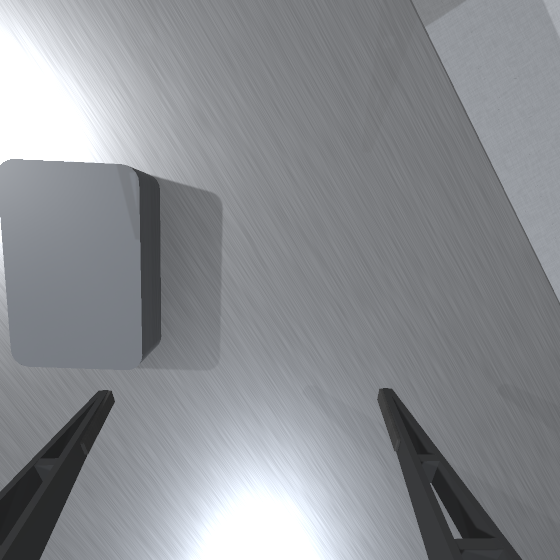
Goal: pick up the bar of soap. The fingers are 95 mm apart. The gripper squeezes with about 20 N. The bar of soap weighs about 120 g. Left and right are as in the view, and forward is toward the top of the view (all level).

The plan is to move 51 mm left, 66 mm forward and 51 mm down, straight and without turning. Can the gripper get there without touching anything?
No.

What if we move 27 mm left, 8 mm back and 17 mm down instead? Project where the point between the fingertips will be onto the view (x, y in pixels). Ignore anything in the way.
[183, 394]

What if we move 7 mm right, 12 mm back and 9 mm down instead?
[266, 411]

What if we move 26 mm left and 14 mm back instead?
[175, 431]

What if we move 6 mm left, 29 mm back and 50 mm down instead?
[242, 400]

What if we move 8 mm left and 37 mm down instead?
[236, 356]

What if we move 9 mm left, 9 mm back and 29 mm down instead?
[231, 381]

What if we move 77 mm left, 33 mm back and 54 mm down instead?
[108, 404]

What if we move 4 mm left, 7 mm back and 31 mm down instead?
[244, 377]
